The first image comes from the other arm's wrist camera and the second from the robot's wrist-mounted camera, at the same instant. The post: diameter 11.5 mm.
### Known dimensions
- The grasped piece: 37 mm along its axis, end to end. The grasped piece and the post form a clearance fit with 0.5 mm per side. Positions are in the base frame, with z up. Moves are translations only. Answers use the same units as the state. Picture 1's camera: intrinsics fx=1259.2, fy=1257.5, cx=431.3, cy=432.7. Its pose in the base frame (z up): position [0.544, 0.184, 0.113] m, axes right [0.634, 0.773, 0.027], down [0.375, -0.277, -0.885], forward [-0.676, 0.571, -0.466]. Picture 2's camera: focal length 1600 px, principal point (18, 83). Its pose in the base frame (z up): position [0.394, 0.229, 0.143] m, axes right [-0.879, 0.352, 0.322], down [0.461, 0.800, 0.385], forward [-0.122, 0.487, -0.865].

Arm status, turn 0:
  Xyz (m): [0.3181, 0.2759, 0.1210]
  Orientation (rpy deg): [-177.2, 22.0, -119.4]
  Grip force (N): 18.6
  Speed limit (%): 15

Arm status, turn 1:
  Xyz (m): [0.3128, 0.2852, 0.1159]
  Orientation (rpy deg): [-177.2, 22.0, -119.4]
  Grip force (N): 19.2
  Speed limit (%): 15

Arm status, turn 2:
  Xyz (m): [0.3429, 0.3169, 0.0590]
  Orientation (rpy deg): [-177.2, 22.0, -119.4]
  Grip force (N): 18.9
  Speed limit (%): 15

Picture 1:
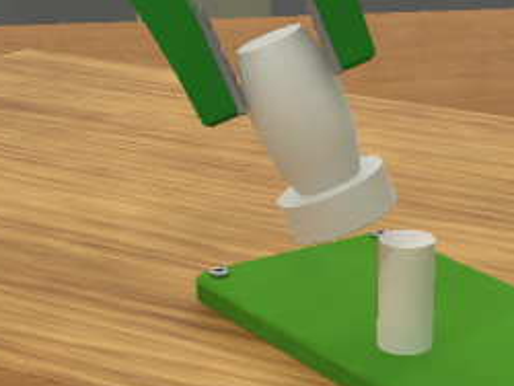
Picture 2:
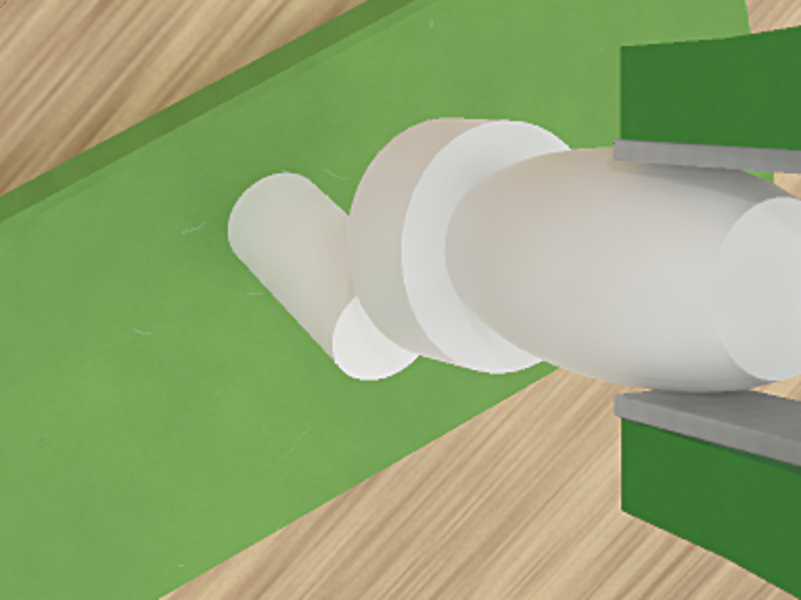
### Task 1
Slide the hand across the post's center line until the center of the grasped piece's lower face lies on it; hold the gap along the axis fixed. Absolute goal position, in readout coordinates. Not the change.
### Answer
[0.3497, 0.3271, 0.0590]
